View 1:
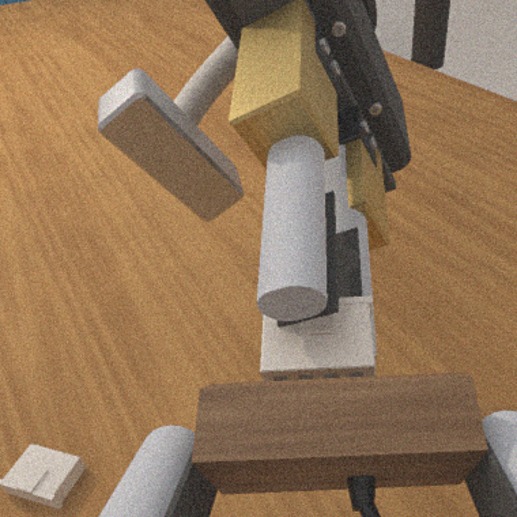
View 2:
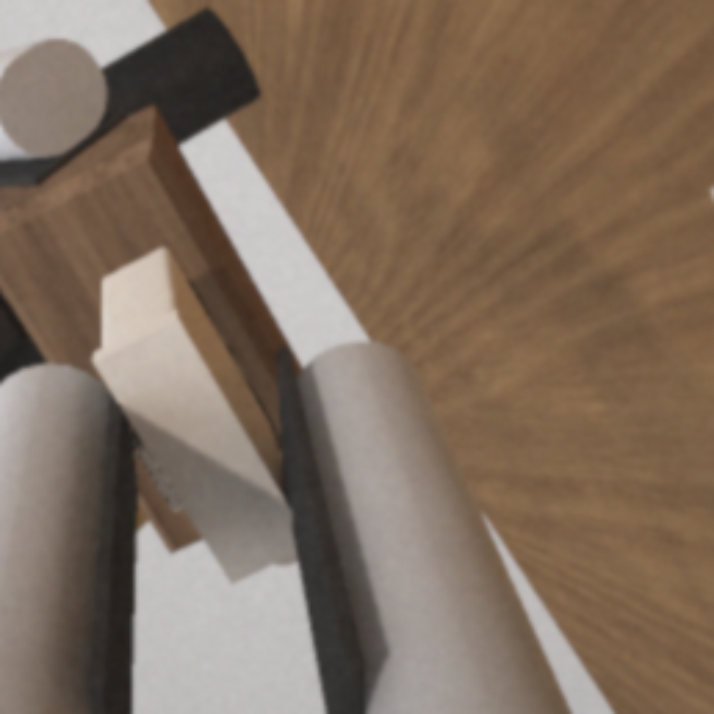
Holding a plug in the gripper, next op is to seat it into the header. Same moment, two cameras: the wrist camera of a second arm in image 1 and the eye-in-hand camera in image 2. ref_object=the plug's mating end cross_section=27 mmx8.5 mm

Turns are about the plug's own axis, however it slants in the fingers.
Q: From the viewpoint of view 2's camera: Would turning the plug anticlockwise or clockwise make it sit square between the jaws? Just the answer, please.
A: clockwise
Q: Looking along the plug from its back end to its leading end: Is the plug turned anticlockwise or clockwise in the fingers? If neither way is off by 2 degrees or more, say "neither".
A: anticlockwise
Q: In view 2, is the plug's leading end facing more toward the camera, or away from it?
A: away
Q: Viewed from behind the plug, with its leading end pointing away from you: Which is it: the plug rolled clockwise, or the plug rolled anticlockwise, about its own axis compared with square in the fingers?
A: anticlockwise
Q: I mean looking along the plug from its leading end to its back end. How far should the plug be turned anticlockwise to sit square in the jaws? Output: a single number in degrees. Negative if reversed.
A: 24
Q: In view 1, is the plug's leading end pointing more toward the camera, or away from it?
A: toward
